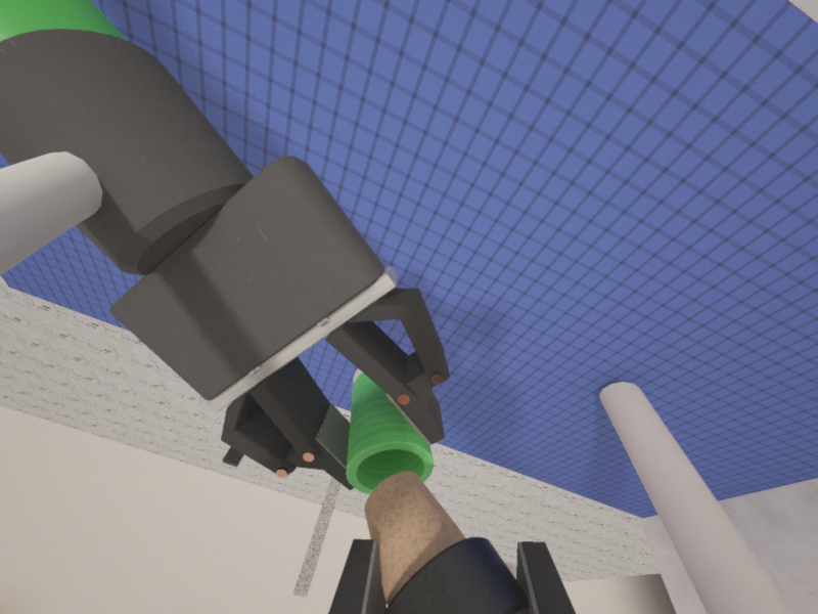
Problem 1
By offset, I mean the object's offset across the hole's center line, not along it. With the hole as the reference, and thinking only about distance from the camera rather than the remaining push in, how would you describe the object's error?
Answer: Closer to the camera than the target
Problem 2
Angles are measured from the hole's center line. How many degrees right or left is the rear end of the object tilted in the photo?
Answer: 21° right.
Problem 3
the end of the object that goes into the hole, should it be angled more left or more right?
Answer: right
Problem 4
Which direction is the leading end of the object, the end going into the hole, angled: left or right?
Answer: left
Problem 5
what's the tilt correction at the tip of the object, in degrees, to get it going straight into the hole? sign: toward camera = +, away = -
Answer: +4°
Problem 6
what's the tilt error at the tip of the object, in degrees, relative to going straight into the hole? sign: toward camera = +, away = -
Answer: -4°
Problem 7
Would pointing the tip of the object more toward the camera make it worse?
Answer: No
